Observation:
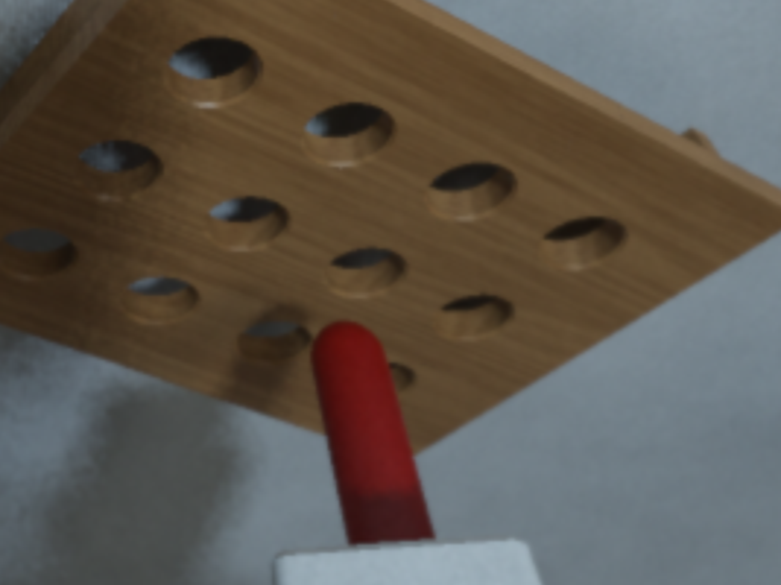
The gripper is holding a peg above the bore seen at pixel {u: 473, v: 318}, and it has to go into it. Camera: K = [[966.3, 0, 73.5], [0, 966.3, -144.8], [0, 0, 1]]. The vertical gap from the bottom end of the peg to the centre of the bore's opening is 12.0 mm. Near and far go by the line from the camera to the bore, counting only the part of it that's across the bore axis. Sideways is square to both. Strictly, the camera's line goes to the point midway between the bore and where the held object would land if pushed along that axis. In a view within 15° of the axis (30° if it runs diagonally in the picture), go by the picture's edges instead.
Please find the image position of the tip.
(340, 326)
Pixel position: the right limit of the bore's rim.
(512, 311)
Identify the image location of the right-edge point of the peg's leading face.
(356, 323)
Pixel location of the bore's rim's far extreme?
(478, 338)
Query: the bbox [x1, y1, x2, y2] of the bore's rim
[435, 296, 511, 339]
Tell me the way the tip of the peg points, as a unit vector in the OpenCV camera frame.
[0.00, -0.56, 0.83]
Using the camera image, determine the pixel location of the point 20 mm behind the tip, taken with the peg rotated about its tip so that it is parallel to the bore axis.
(385, 515)
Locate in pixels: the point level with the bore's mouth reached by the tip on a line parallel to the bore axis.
(318, 237)
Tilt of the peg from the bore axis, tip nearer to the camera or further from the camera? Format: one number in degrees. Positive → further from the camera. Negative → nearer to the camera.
-1
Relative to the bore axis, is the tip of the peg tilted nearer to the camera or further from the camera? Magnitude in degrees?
nearer, 1°
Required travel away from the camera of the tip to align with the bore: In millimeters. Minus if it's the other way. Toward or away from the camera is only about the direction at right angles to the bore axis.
25.2
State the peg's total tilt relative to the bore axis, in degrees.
1°
